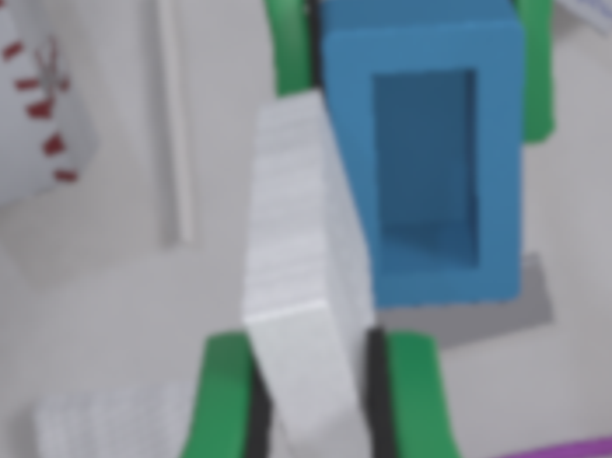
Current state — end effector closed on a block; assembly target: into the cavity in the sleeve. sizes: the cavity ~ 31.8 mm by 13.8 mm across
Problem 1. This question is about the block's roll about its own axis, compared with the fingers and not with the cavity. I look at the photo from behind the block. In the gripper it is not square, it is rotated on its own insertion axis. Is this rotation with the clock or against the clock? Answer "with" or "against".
against
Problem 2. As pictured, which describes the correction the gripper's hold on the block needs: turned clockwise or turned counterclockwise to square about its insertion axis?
It needs to be turned clockwise.
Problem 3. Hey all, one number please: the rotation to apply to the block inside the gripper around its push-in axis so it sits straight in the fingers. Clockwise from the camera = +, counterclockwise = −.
14.9°
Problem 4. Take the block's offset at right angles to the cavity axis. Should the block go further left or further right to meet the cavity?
right
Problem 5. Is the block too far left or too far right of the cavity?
left
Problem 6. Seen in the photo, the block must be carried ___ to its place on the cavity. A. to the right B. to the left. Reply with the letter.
A
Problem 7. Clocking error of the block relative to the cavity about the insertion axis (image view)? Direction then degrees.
CCW 11.3 deg
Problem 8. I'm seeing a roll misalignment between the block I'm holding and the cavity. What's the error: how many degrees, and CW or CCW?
11.3° CCW
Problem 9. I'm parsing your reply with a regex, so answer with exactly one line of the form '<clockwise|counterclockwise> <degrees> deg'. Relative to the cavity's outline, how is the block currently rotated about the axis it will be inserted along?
counterclockwise 11.3 deg
